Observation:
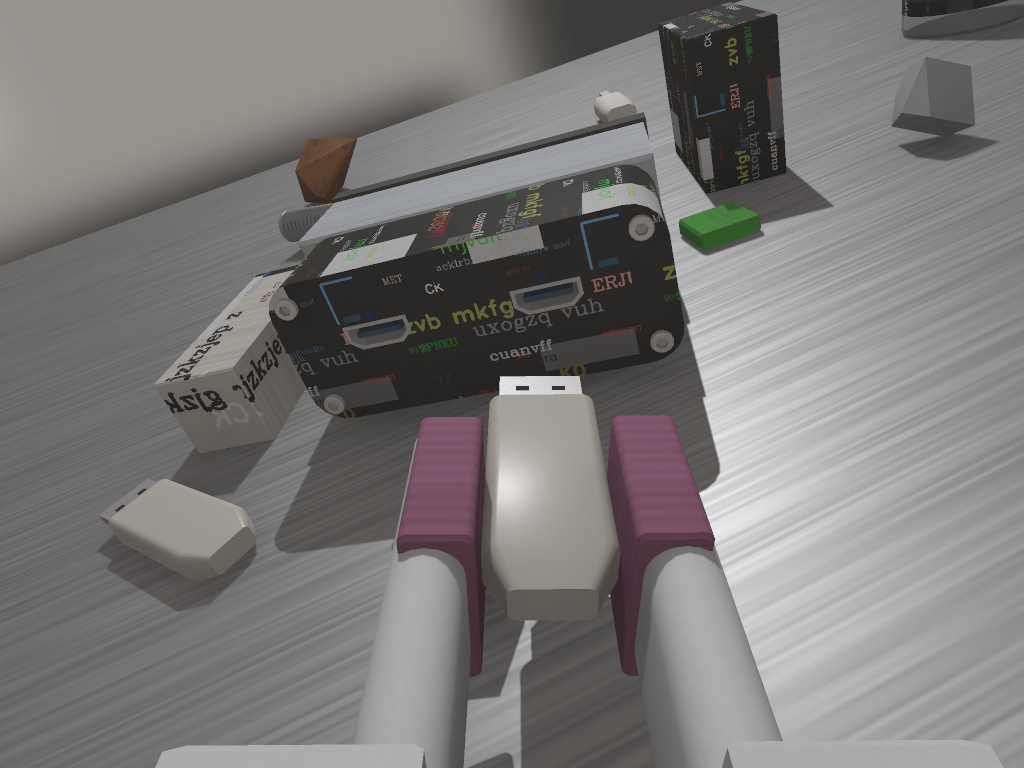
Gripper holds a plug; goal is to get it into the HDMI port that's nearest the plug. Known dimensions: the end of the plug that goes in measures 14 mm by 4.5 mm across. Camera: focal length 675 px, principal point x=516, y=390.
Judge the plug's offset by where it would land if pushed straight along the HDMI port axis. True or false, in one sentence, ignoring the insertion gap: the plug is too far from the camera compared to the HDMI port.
False, it is not too far from the camera.
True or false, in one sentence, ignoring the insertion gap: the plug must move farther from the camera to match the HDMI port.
True, it must move farther from the camera.
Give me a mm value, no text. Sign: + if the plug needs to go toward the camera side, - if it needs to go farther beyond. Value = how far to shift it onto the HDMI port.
-0.7
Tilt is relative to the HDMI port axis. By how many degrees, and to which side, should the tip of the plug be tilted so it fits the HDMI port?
4.7° to the right
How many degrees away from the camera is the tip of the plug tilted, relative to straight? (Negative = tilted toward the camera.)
2.3°
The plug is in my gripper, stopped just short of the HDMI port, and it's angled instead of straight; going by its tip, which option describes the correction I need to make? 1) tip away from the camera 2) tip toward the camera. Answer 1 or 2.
2
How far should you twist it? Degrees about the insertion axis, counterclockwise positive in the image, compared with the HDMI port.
+14.9
